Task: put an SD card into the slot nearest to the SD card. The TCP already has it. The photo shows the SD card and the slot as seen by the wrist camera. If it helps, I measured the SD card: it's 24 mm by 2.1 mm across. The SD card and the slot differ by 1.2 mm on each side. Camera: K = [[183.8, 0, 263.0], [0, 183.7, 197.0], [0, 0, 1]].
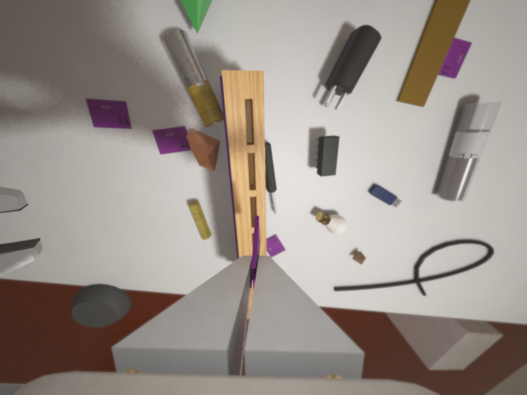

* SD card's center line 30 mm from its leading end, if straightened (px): (265, 266)
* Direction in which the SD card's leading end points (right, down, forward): [0.02, -0.63, 0.78]
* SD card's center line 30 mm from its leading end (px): (255, 277)
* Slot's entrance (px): (253, 212)
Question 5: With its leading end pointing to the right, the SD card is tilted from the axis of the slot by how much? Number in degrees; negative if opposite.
11.3
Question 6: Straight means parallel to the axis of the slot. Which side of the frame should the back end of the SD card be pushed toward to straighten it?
Right
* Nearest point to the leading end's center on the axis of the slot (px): (258, 235)
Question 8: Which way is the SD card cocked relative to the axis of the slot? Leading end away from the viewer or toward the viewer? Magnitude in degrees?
Toward, 14.1 degrees
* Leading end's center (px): (257, 229)
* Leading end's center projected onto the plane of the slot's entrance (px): (253, 207)
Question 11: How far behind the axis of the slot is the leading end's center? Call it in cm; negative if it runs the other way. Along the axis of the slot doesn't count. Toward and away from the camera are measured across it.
-0.4
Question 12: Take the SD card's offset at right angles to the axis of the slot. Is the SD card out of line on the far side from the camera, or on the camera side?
On the camera side, 4 mm.
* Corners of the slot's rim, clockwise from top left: (249, 197), (256, 196), (257, 227), (251, 227)
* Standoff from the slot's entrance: 3.0 cm
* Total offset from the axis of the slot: 0.4 cm
